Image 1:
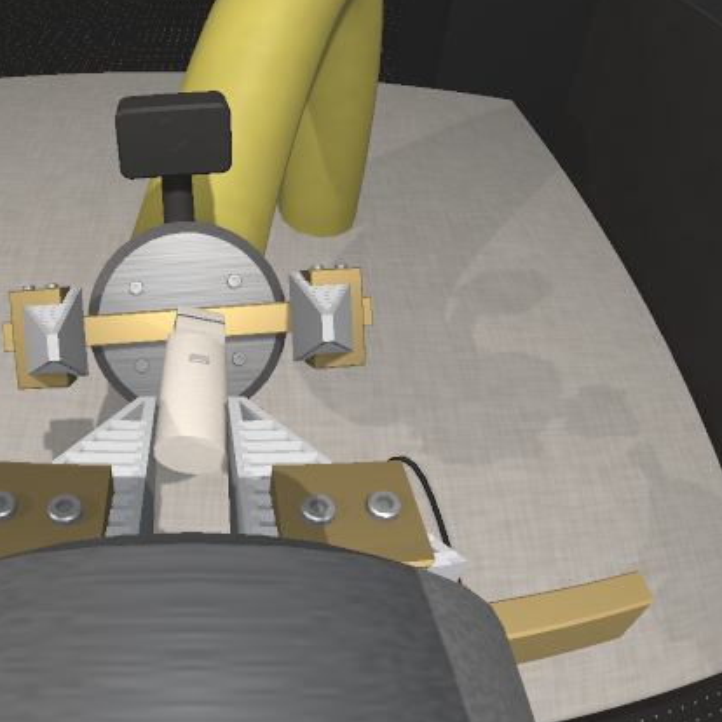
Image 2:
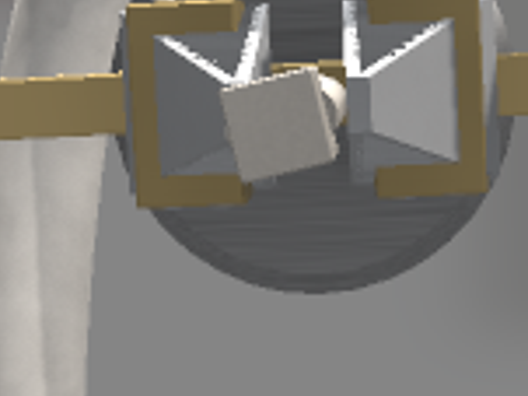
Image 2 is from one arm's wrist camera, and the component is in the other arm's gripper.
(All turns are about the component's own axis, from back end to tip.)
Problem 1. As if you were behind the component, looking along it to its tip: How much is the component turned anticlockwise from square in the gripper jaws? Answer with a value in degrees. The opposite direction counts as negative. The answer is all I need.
-11
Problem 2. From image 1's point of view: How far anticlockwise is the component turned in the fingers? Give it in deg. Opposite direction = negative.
-11
